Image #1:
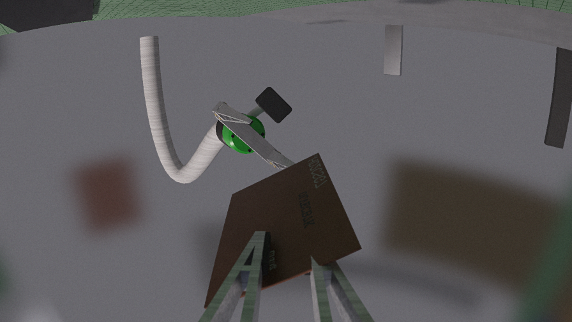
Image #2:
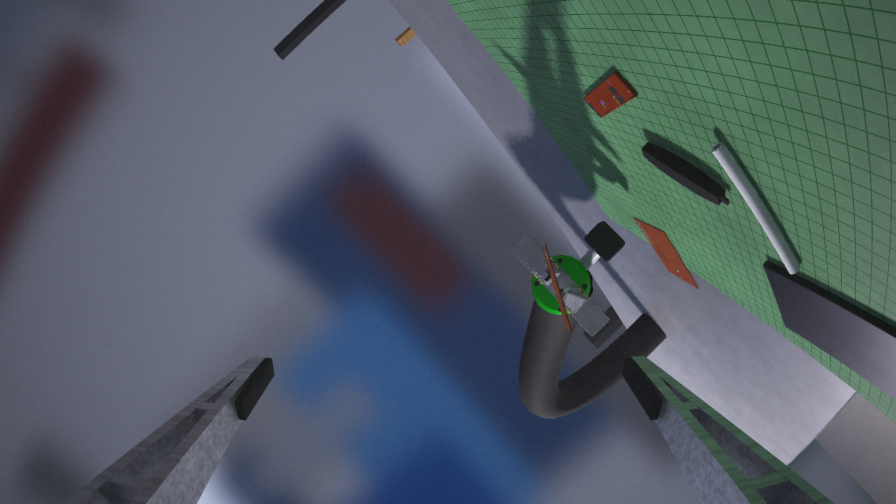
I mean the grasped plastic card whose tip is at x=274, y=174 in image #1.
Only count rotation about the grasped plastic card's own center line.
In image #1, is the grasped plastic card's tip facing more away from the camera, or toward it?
Away

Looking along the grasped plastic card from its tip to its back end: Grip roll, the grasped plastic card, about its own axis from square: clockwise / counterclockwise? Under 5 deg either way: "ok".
Clockwise
